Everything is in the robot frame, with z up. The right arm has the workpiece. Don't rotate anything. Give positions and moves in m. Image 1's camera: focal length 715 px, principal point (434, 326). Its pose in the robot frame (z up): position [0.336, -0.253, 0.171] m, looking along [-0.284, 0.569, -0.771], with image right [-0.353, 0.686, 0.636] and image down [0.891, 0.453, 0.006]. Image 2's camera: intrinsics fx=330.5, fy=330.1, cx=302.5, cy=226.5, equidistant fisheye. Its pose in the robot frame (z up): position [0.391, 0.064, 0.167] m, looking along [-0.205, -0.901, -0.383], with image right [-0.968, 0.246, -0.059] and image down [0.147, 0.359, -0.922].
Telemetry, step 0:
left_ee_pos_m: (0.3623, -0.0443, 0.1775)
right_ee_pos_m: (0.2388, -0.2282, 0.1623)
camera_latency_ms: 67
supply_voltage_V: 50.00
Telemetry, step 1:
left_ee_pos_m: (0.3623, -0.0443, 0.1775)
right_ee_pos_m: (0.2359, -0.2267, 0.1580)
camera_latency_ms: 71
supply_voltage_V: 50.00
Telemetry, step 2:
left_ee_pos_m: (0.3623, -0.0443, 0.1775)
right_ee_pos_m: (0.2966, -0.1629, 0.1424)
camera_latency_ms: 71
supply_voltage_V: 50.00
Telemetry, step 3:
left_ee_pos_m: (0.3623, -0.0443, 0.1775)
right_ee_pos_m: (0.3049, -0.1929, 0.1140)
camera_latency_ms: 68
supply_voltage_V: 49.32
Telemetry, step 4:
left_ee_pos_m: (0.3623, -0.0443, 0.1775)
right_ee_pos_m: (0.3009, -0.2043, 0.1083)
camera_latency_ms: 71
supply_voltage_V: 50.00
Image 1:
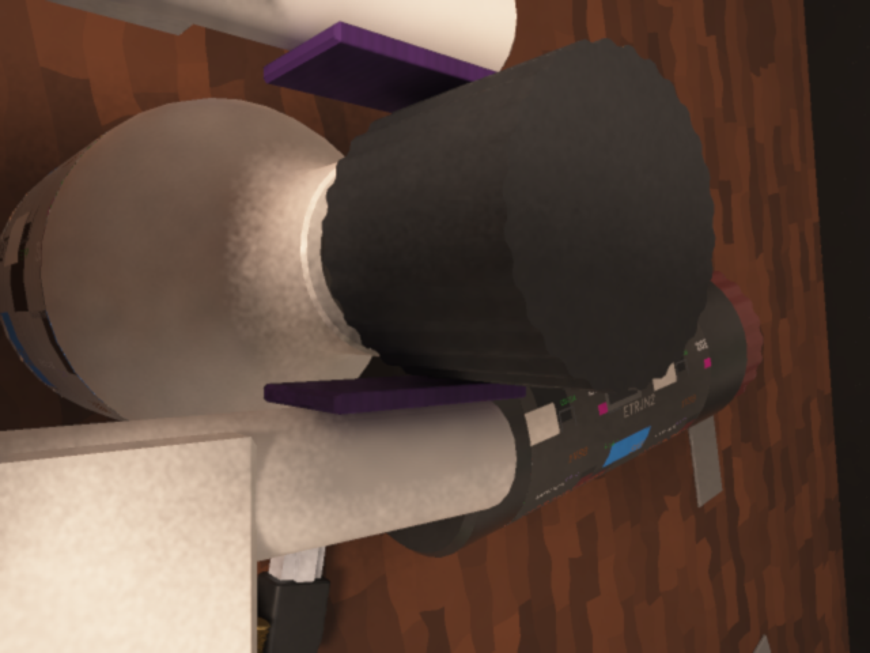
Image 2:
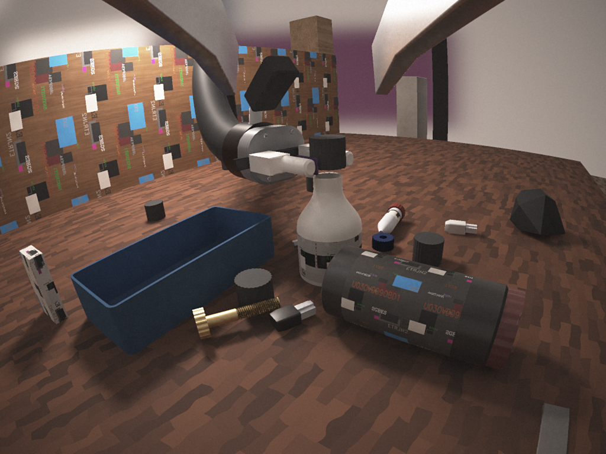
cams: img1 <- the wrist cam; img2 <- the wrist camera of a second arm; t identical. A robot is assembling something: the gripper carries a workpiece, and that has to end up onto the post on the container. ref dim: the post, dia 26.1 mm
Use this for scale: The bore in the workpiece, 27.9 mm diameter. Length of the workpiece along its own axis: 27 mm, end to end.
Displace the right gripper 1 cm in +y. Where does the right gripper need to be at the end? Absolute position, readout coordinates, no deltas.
(0.3009, -0.1943, 0.1083)

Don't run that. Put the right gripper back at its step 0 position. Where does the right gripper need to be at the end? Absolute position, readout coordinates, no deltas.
(0.2388, -0.2282, 0.1623)
